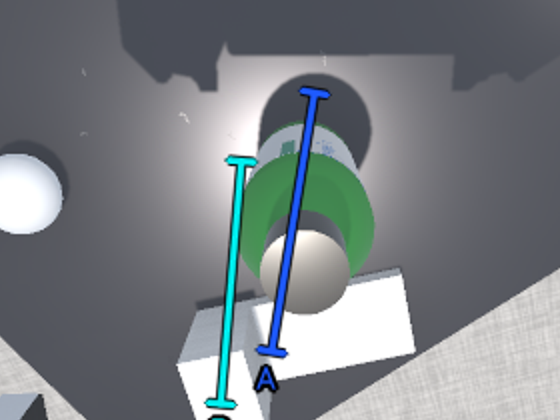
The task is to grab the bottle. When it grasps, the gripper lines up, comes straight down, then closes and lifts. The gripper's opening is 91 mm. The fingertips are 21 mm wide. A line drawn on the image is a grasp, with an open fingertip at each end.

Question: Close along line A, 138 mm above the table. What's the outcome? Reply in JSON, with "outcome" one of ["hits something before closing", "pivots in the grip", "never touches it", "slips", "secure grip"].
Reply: {"outcome": "secure grip"}
